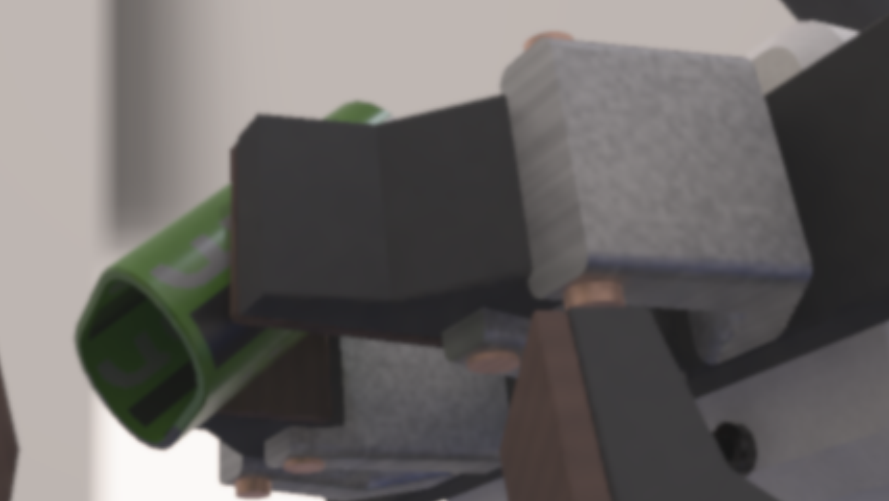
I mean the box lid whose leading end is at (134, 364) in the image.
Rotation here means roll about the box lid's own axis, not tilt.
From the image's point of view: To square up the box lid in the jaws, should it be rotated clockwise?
yes
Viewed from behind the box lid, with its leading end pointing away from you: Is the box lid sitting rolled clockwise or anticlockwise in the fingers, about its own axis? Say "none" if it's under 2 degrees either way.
clockwise
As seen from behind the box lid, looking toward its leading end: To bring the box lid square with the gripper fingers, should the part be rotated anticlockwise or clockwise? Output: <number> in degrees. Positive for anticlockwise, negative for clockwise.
+7
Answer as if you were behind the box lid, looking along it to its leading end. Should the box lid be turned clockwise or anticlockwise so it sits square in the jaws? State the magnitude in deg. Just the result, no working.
anticlockwise, 7 degrees
